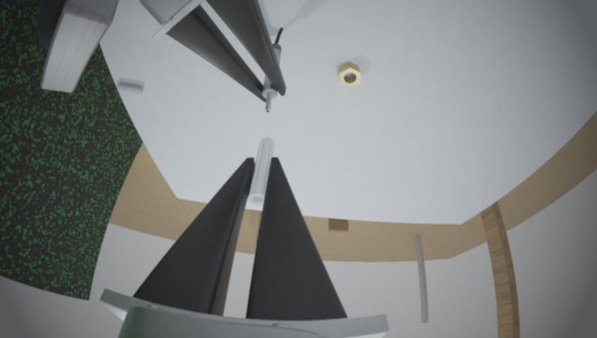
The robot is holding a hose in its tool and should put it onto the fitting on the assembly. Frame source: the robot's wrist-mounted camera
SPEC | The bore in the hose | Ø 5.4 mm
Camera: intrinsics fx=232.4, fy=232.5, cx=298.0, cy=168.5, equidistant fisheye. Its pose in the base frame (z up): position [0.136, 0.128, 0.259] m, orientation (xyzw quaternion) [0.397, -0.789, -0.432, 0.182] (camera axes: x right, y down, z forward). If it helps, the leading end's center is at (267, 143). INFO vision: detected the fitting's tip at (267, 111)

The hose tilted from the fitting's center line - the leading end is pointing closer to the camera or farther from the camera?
farther
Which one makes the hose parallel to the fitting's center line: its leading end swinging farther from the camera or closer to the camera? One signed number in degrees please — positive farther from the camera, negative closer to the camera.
-17.1
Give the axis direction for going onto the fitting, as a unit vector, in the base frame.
[0.11, -0.01, -0.99]
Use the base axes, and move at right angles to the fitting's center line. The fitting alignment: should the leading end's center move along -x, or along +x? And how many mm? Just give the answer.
1.4 mm +x
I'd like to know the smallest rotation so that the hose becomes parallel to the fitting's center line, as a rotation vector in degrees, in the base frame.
[-10, -14, -1]
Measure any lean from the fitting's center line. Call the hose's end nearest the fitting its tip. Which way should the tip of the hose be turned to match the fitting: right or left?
Left
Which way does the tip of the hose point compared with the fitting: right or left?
Right
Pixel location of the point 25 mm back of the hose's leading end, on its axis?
(263, 167)
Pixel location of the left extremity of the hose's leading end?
(259, 142)
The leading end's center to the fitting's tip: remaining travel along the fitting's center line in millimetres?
30.4 mm
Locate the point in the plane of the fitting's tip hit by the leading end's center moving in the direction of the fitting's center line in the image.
(270, 111)
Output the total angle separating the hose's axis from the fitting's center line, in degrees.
17.5
